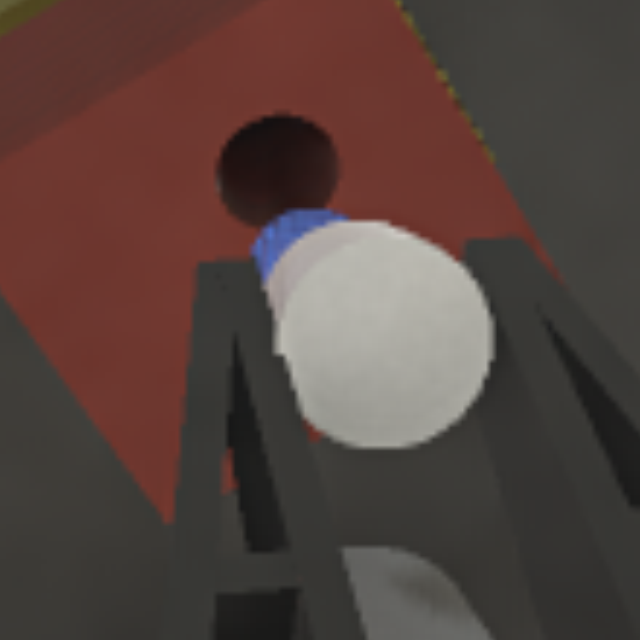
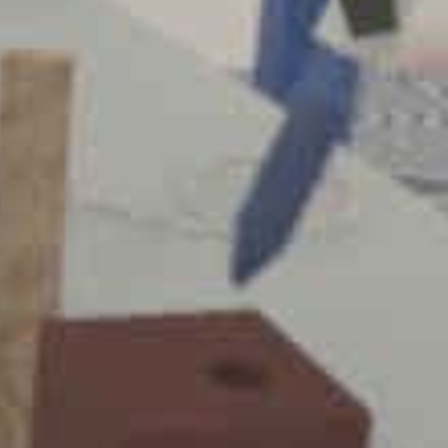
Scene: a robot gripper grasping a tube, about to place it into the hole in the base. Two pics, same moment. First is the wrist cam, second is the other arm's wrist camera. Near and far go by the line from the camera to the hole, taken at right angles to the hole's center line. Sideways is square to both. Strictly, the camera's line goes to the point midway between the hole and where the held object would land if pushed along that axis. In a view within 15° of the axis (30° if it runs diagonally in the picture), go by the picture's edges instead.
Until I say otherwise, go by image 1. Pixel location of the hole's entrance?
x=278, y=173
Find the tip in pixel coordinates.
x=302, y=261
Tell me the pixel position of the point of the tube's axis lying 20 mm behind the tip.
x=328, y=286
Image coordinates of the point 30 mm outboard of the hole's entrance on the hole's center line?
x=352, y=334
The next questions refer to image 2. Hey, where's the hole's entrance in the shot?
x=241, y=374
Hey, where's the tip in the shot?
x=235, y=287
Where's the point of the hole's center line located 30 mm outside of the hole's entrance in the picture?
x=265, y=165
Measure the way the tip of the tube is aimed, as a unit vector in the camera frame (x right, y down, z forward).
[-0.42, 0.89, 0.16]
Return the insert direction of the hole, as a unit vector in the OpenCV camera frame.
[-0.10, 0.97, 0.22]
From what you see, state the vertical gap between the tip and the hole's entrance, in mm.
12.3
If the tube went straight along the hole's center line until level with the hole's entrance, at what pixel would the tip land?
x=225, y=371
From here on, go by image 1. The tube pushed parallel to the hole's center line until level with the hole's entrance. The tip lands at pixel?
x=275, y=200
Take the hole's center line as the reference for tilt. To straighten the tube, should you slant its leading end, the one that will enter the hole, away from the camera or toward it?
toward
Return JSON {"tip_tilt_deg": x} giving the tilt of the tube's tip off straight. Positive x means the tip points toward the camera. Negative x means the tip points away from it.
{"tip_tilt_deg": -19}
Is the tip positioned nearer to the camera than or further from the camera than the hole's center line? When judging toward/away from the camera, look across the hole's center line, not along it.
further
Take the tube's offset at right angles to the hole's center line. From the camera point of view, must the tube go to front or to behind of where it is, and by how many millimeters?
To front, 2.1 mm
